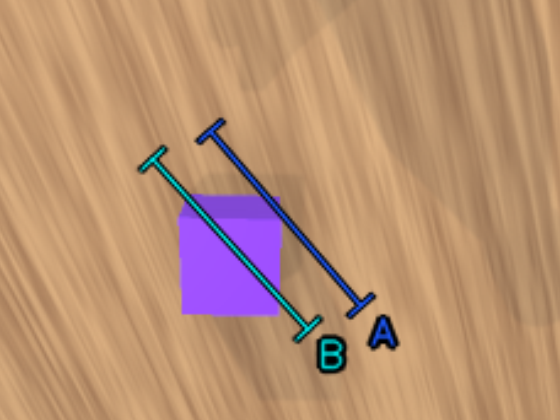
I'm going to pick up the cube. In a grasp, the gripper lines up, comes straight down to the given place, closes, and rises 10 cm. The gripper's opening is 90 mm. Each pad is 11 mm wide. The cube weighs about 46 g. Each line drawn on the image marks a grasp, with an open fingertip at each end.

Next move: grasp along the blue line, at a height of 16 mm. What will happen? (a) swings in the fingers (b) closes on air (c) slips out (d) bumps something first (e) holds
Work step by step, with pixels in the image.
Open fingertips: (210, 131) and (360, 305)
Way in: clear.
The fingers overlap it by 21 mm from their tips.
They meet a corner or a slope.
That's too steep for friction to hold.
Answer: c
